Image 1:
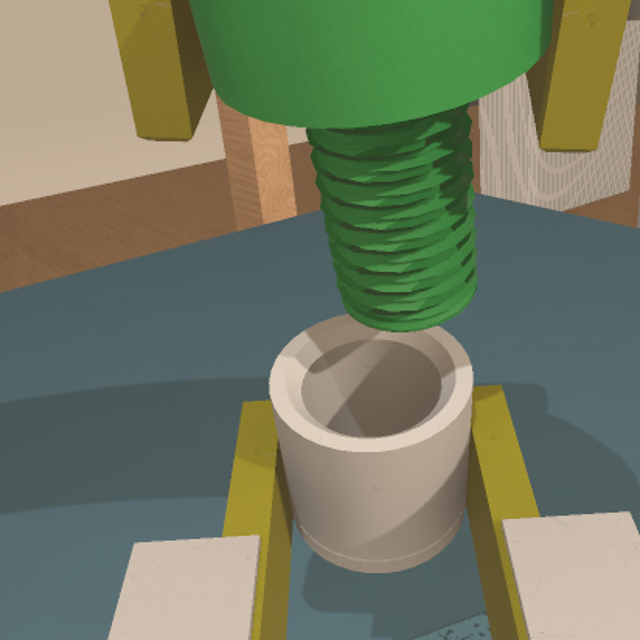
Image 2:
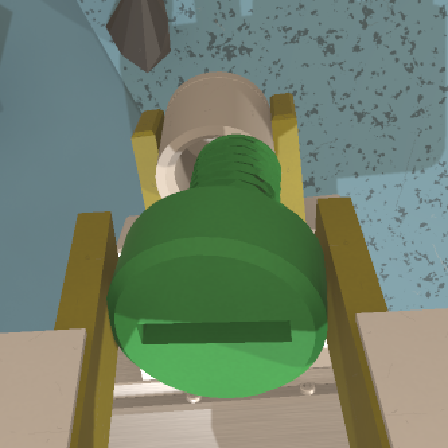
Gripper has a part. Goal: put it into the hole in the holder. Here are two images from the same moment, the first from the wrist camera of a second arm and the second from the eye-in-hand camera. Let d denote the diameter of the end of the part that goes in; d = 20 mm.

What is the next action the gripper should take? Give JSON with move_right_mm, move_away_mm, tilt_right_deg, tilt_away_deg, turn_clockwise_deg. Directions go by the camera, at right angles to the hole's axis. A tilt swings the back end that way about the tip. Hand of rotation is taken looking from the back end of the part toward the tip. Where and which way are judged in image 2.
{"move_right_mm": -5.0, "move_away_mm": 8.3, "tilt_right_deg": 5, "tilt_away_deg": -1, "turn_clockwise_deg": 0}
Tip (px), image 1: x=408, y=290
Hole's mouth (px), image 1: x=370, y=375
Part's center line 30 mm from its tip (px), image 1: x=383, y=83
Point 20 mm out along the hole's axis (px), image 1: x=362, y=260
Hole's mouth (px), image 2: x=216, y=179
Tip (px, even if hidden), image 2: x=237, y=170
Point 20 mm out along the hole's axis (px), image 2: x=213, y=229
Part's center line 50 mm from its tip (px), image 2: x=213, y=330
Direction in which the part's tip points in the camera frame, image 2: [0.13, -0.62, 0.78]
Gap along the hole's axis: 0.90 cm
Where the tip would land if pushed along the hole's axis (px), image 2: x=237, y=149
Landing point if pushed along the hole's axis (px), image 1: x=409, y=338
